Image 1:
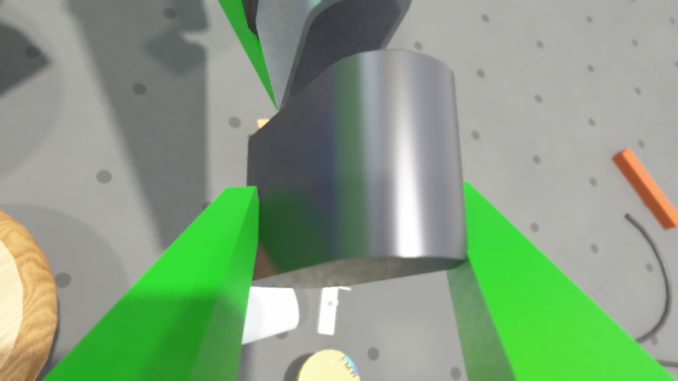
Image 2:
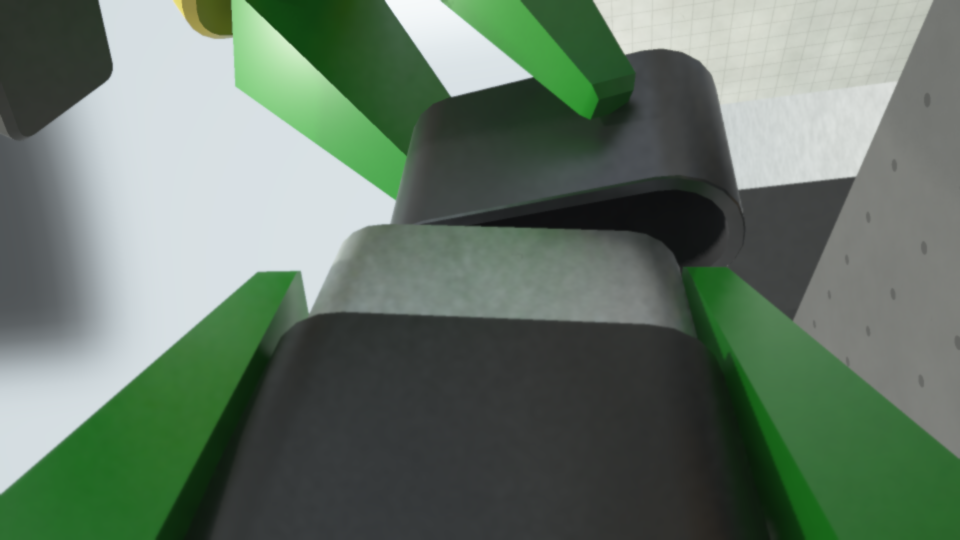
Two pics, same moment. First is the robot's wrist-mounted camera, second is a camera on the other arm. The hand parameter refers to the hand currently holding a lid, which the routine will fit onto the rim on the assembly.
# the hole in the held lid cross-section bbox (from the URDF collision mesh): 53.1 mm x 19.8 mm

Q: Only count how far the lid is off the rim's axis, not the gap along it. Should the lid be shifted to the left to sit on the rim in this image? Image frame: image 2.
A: Yes
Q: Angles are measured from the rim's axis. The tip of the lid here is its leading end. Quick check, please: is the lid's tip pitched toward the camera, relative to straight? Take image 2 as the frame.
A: No
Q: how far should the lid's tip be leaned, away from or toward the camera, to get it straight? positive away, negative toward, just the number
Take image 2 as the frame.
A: -14°
